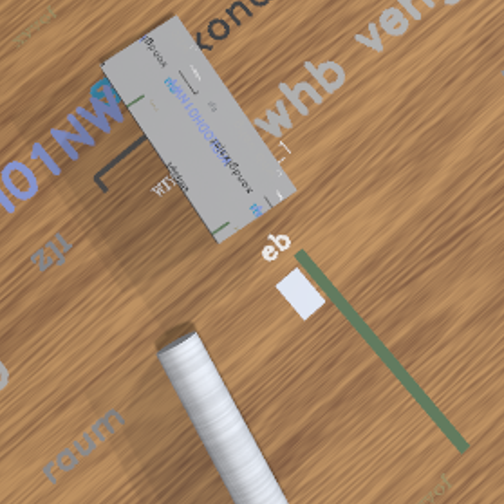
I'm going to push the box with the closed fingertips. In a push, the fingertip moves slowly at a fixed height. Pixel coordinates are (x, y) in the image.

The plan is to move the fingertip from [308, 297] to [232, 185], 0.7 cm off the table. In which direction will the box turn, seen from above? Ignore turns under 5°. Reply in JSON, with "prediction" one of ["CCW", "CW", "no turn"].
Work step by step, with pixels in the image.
In the image, it goes mostly up.
The center of mass is at [196, 130].
The push's line passes through the center of mass.
Pushing up, through the center of mass, slides it with almost no turn.
Answer: {"prediction": "no turn"}
